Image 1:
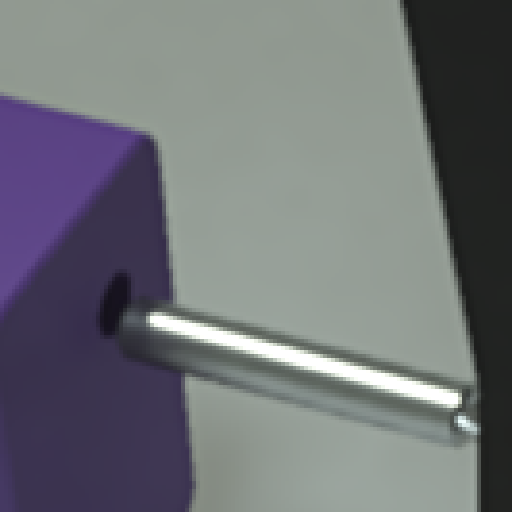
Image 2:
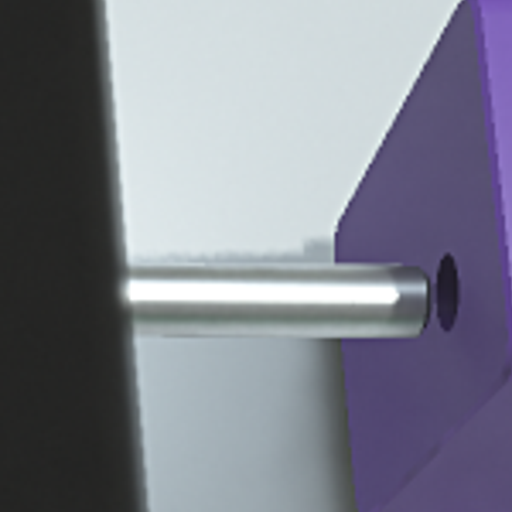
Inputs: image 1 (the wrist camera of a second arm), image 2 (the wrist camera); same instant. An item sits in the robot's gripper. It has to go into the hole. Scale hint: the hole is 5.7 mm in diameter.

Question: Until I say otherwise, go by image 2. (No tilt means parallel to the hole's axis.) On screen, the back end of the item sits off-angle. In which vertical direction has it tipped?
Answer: Up
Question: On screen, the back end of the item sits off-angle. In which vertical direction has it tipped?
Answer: Up
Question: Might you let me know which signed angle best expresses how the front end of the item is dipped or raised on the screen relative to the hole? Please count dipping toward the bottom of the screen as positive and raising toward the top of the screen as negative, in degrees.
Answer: +2°
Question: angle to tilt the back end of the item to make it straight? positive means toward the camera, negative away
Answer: -2°
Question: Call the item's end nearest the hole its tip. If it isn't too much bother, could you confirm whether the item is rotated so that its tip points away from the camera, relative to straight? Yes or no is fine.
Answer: Yes
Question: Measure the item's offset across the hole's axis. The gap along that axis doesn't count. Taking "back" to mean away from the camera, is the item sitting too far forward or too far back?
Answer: too far back
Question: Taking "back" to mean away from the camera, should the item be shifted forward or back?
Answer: forward
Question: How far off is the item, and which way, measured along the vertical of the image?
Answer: 0.6 mm toward the bottom
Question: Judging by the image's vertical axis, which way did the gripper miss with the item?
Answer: Down
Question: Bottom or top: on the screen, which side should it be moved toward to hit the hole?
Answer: top
